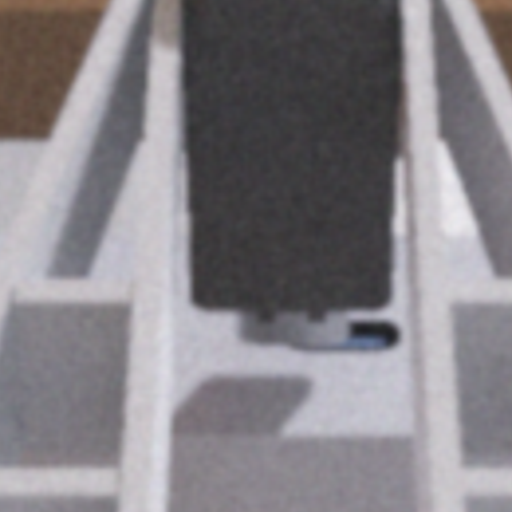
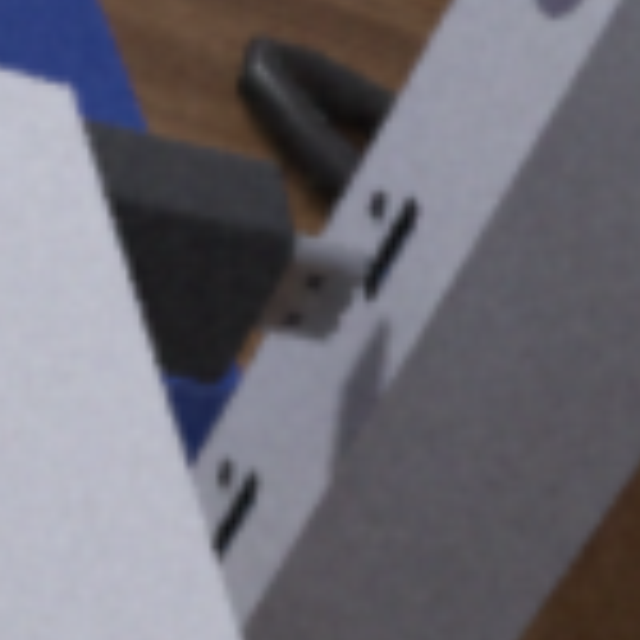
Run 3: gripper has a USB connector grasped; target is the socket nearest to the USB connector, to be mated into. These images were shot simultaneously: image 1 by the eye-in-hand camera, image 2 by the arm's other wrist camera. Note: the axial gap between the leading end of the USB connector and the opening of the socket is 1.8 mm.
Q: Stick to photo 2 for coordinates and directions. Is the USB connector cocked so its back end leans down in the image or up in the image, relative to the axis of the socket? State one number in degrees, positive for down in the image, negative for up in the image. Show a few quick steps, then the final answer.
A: Tip at (346, 297)
10 mm back along its center line: (209, 266)
If it were straight, that would be at (208, 262)
The difference has a component of 3.6 px down in the image
At about 15.17 px/mm, that's 3.6 / 15.17 = 0.2 mm
Its back end leans asin(0.2 / 10) = 1° that way, so its tip points up in the image
=> 1
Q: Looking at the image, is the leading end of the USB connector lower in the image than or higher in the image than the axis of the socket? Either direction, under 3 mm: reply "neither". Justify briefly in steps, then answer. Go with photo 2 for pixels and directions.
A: Tip at (346, 297), socket at (390, 249)
Gap along the axis ≈ 1.8 mm
Pushed straight in, it lands at (371, 303)
Its miss has a component of 56.7 px down in the image
Scale that way ≈ 14.98 px/mm
Offset = 56.7 / 14.98 = 3.8 mm
=> Lower
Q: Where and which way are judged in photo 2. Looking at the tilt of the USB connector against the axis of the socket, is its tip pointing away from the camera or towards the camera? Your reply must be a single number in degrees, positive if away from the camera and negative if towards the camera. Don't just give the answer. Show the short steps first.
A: If it were straight, the USB connector would be seen about 69° from end-on
It's seen about 67° from end-on
Its back end leans 69 - 67 = 2° towards the camera, so its tip points away from the camera
=> 2
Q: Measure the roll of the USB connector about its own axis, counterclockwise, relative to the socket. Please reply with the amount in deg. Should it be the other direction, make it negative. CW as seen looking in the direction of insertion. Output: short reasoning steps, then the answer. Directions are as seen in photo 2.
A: Across its tip, its midline runs from (322, 338) to (370, 255)
Matched to the socket, that would run from (322, 338) to (370, 255)
So it's rolled about 0°
=> 0
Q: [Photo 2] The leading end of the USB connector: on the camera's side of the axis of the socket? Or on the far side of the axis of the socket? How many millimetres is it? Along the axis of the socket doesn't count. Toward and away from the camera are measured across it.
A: Far side, 1.2 mm
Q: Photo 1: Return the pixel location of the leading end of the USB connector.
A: (291, 333)
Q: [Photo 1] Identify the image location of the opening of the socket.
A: (341, 334)
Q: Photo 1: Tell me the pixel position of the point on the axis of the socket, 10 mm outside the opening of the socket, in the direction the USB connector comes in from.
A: (342, 238)
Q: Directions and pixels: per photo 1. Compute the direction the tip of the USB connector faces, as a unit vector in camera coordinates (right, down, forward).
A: [0.00, 0.82, 0.57]
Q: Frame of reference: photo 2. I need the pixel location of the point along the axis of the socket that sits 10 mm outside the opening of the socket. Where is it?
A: (252, 214)
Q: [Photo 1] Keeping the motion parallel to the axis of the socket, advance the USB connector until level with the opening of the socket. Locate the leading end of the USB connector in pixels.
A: (291, 351)
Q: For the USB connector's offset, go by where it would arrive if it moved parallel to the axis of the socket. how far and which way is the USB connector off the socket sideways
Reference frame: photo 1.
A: 3.7 mm left
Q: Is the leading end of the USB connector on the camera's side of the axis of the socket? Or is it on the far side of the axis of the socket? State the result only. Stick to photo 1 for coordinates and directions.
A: Camera's side
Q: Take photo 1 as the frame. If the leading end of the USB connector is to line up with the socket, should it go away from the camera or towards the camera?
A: Away
